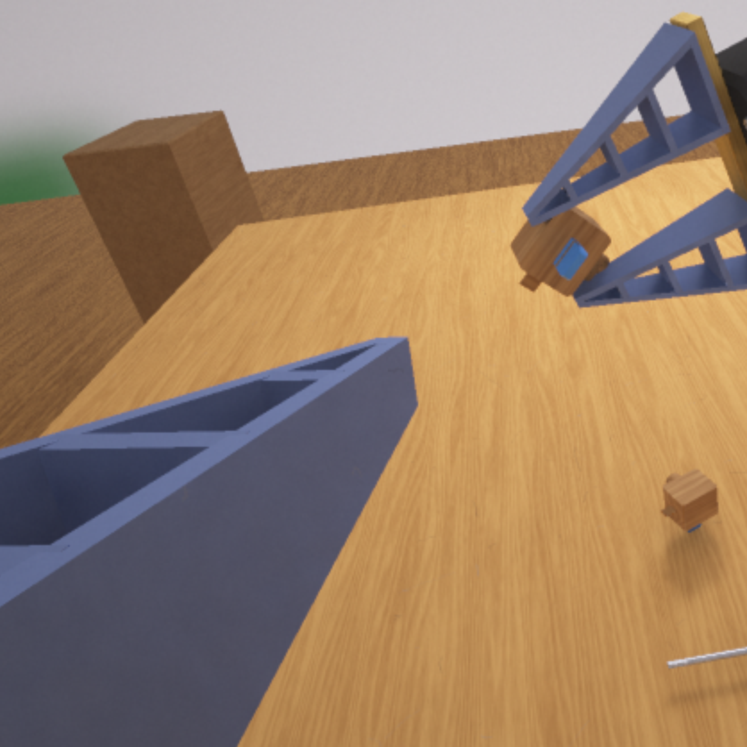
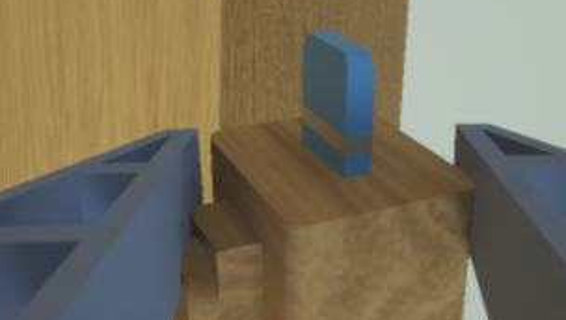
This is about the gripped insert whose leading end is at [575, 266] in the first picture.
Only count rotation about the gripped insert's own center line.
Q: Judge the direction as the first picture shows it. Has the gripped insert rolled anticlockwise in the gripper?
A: Yes
